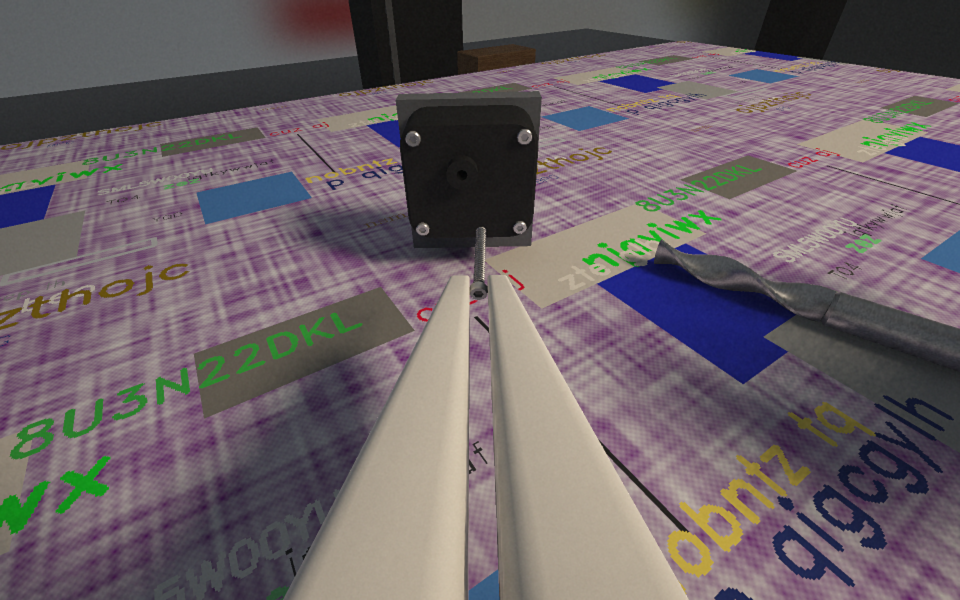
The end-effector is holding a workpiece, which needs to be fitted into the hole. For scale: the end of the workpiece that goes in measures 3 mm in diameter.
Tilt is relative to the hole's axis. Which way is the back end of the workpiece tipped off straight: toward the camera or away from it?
The back end is tipped away from the camera.
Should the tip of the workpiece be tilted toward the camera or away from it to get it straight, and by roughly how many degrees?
Away from the camera, 6.0°
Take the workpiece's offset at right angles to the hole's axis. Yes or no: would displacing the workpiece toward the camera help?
Yes
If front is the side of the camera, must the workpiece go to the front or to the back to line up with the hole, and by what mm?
To the front, 1.2 mm.
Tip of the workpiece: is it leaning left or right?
Right.
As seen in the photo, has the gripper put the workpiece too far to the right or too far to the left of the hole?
It has put it too far to the right.
